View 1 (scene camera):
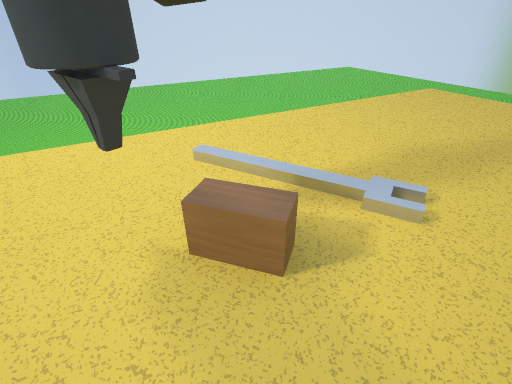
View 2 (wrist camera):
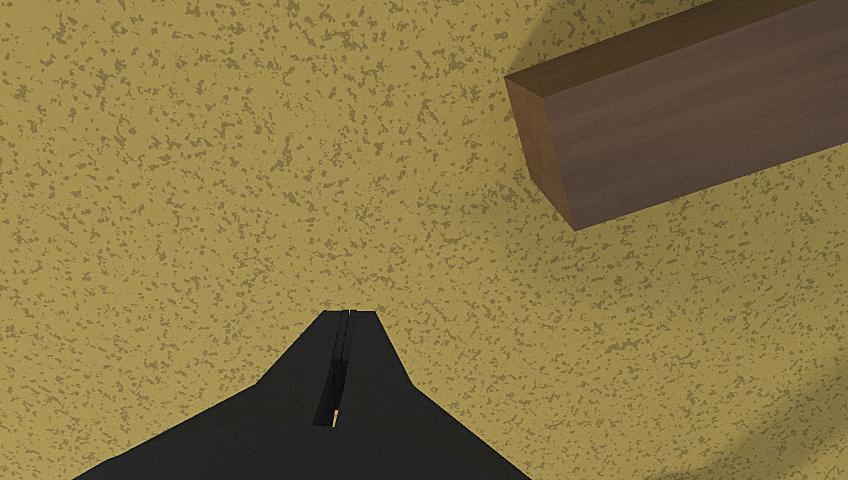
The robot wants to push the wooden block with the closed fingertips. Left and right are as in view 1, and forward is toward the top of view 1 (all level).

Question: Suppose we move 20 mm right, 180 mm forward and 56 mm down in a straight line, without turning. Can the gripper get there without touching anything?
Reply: Yes
